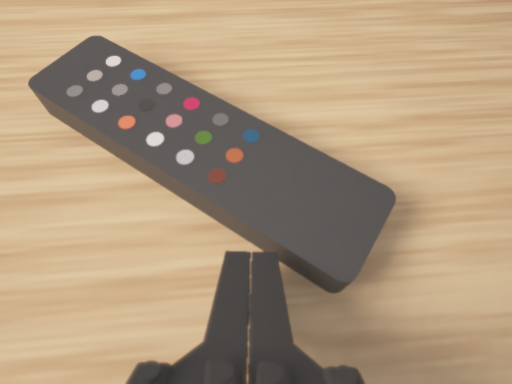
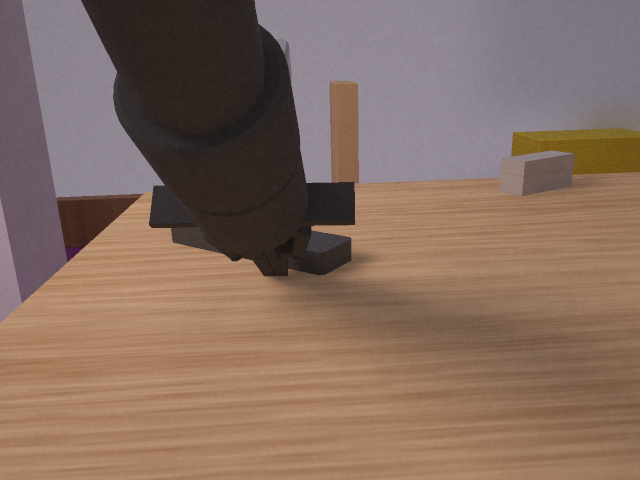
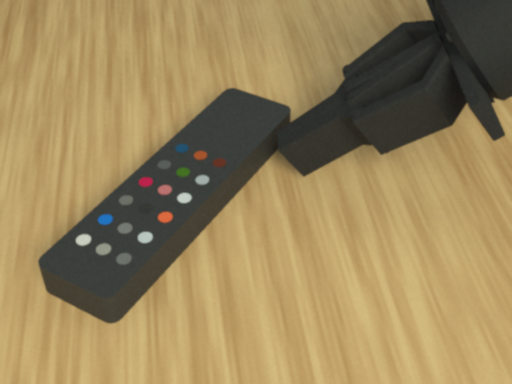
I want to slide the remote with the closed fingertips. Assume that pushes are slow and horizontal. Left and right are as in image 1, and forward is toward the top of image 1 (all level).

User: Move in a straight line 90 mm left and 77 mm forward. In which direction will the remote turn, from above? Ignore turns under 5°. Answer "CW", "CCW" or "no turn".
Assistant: no turn

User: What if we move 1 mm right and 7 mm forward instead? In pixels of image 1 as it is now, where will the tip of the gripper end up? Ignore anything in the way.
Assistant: (252, 260)
